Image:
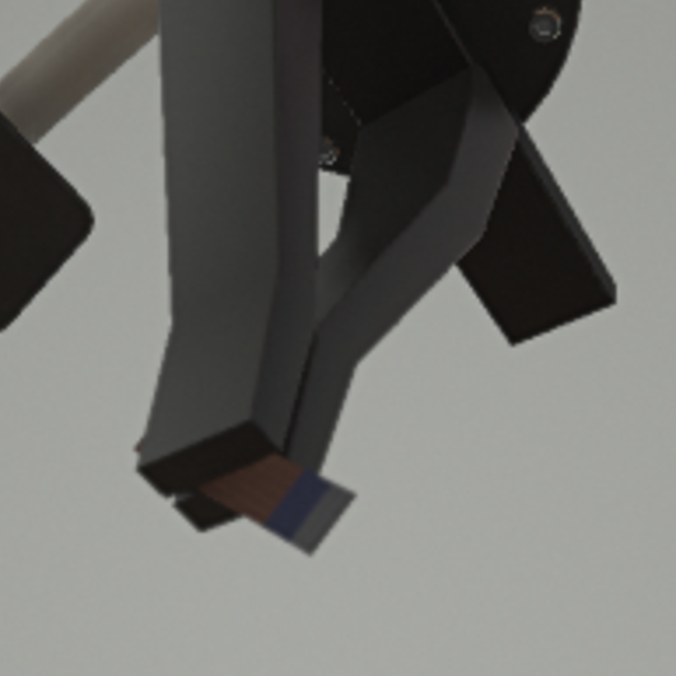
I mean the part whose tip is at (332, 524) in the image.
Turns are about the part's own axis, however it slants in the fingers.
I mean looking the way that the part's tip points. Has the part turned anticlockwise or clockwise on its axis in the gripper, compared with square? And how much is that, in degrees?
5 deg clockwise

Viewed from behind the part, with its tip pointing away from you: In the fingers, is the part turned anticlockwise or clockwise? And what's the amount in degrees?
5 deg clockwise

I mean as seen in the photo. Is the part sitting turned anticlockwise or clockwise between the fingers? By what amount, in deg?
5 deg anticlockwise
